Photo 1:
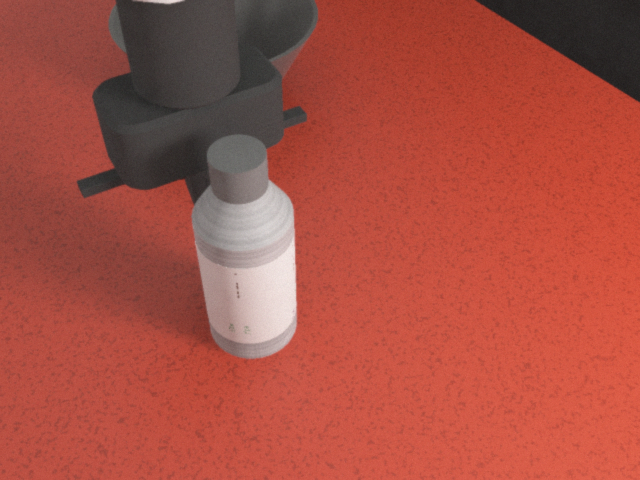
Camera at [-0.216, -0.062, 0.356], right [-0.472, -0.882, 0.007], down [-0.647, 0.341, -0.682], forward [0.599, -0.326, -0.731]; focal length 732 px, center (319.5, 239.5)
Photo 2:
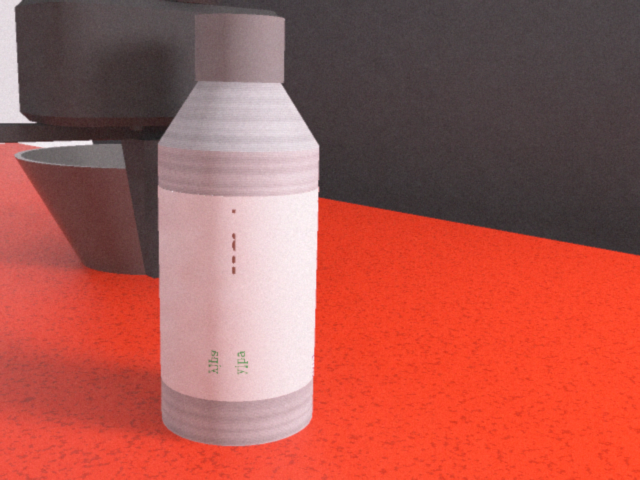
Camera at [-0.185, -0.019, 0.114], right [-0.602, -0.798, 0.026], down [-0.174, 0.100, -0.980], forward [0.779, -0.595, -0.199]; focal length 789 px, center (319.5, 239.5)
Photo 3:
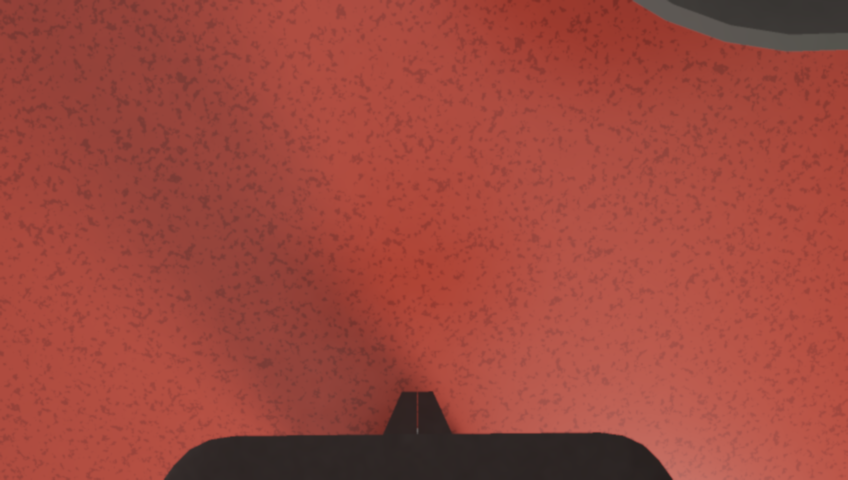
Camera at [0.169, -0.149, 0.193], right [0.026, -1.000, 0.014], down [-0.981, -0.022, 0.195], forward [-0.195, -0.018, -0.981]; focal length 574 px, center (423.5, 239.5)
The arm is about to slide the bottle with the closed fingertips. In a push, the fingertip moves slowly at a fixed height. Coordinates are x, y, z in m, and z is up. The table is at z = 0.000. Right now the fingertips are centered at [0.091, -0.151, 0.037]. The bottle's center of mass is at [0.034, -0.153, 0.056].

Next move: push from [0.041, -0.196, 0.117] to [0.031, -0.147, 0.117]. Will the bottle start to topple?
Yes

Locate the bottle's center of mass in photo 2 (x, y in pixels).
[238, 254]
